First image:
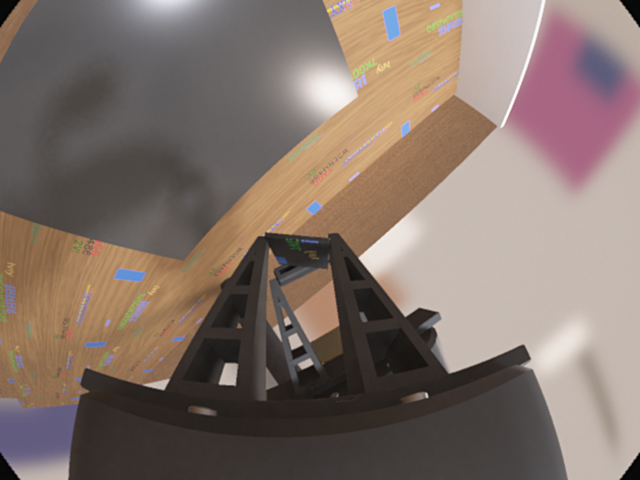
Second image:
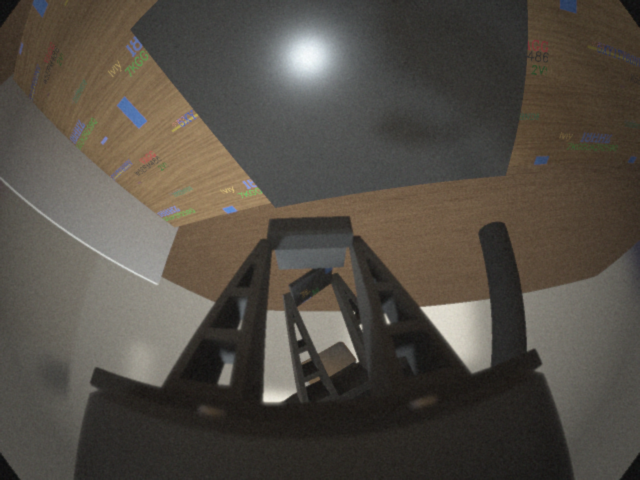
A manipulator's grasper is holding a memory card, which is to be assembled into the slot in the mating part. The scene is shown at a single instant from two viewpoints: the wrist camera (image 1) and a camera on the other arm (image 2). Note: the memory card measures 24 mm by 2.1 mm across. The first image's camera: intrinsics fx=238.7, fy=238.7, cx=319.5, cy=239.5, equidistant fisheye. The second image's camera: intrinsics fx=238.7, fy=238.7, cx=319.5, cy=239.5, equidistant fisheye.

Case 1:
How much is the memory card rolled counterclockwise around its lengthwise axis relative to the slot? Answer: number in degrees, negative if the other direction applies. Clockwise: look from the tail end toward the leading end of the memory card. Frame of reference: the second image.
-34

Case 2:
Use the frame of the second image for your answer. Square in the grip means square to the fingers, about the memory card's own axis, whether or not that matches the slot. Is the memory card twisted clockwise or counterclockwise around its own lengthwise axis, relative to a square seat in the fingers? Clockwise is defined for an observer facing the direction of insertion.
Clockwise

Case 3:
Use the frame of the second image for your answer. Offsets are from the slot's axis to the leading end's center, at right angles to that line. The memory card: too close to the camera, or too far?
Too close

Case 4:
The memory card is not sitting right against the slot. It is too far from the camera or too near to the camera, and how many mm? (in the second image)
Too near to the camera, by 2.2 mm.

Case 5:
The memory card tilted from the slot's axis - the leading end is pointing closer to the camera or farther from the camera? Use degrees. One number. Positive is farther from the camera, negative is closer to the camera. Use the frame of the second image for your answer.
-11

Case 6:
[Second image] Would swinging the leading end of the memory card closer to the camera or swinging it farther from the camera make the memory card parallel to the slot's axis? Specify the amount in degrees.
Farther, 11°
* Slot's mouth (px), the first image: [301, 262]
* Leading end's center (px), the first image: [303, 264]
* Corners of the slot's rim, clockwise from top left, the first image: [278, 270], [321, 249], [324, 254], [280, 275]
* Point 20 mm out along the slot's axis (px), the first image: [301, 254]
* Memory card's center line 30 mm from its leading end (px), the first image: [296, 239]
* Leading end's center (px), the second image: [311, 271]
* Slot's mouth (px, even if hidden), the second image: [311, 262]
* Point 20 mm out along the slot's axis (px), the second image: [312, 285]
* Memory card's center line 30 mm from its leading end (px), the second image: [313, 293]
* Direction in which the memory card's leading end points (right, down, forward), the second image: [0.00, -0.52, -0.85]
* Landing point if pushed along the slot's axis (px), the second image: [311, 266]
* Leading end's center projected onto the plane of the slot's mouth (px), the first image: [303, 266]
